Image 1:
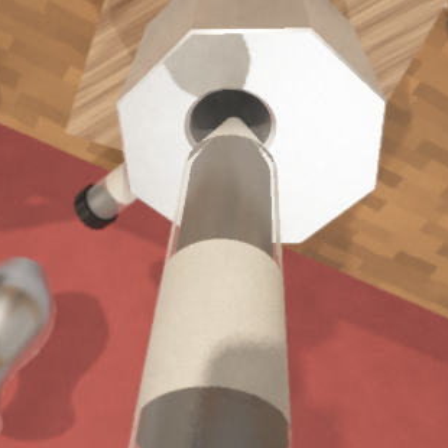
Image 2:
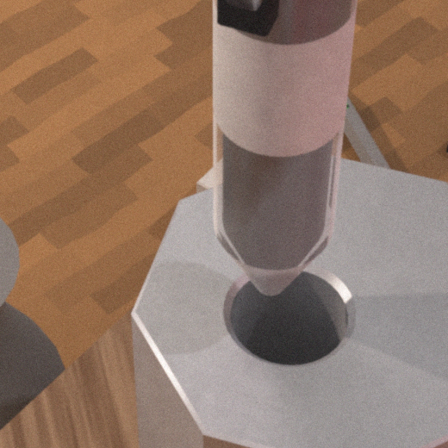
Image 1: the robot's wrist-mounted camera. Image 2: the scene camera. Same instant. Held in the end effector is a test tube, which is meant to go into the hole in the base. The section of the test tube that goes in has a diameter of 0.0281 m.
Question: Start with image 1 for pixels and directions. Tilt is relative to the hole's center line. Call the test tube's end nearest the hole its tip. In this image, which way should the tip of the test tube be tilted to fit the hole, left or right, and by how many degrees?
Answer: Left, 2 degrees
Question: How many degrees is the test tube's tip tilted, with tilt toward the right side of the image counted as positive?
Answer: 2°
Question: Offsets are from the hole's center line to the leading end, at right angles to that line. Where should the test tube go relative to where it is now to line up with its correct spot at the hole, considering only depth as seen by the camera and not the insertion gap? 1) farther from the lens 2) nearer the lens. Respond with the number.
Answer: 1
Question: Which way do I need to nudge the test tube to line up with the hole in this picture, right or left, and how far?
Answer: Left, 1 mm
